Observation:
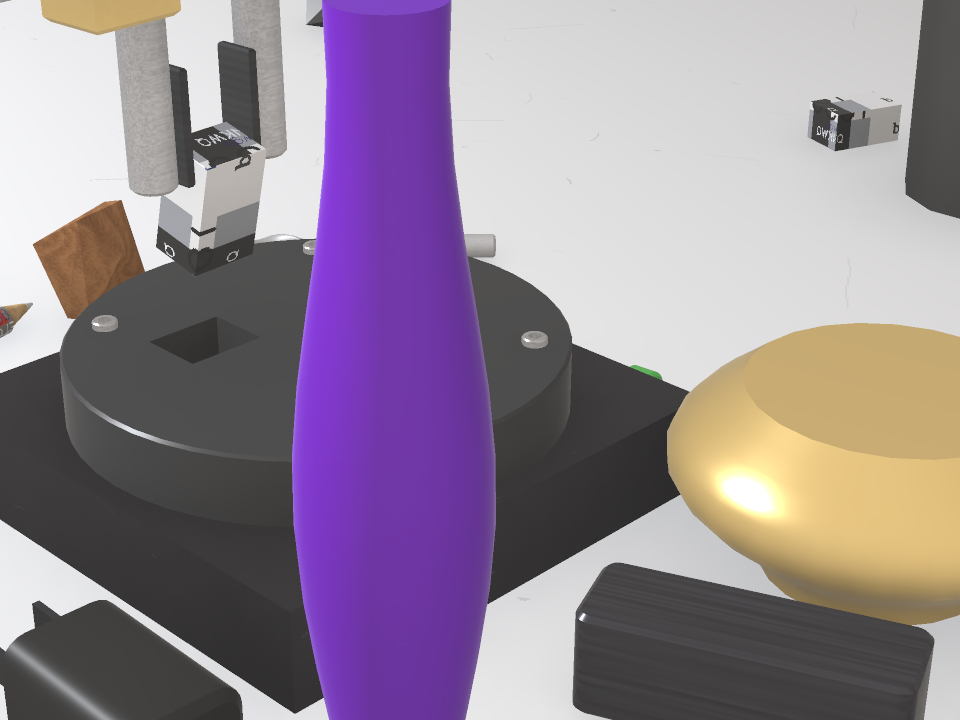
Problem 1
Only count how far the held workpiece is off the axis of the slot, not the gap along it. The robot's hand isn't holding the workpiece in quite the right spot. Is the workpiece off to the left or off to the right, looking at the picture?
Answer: It's off to the right.

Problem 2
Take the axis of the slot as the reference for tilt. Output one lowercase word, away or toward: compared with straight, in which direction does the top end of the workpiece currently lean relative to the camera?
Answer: toward

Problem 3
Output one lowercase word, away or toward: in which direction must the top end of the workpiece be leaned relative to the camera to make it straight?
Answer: away

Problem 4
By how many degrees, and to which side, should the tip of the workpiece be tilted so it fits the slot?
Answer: 8.4° to the right

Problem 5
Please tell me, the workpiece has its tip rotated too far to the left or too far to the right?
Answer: Too far to the left.

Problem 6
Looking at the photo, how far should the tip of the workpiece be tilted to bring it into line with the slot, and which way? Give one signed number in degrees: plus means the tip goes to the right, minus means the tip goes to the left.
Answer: 8.4°

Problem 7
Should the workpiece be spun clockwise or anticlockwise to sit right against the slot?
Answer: clockwise

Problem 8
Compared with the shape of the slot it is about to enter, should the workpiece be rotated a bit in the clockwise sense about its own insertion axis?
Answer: Yes
